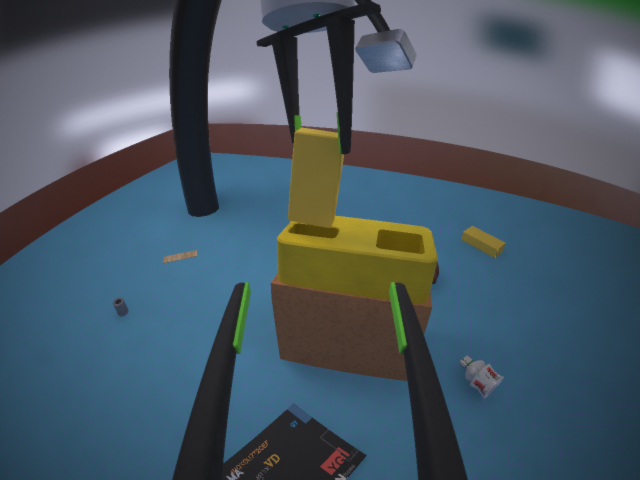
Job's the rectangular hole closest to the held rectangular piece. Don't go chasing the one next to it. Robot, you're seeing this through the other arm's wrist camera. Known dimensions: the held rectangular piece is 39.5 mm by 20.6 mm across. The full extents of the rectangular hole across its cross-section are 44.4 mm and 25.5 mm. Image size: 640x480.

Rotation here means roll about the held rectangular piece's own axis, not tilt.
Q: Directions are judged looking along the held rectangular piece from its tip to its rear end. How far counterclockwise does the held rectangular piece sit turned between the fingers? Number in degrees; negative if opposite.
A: -31
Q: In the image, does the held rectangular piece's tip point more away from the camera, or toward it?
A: away
